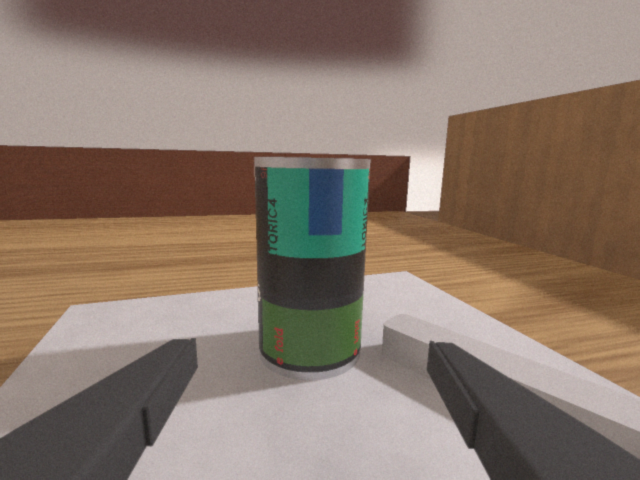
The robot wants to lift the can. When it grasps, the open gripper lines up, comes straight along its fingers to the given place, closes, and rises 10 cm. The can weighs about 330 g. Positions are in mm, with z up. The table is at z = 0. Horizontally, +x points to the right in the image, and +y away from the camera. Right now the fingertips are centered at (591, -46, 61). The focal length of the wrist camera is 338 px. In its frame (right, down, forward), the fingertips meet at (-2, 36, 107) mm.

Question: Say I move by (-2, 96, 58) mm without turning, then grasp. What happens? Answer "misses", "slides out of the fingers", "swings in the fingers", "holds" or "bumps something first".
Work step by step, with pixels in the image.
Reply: Open fingertips: (248, 163) and (380, 165)
Their height above the table: 119 mm
Way in: clear.
The fingers overlap it by 24 mm from their tips.
Width at the pads: 62 mm
Once gripped, the pads press on it about 15° from head-on.
Weight: about 330 g
Center of mass: (311, 259)
The pads can hold that.
Answer: holds
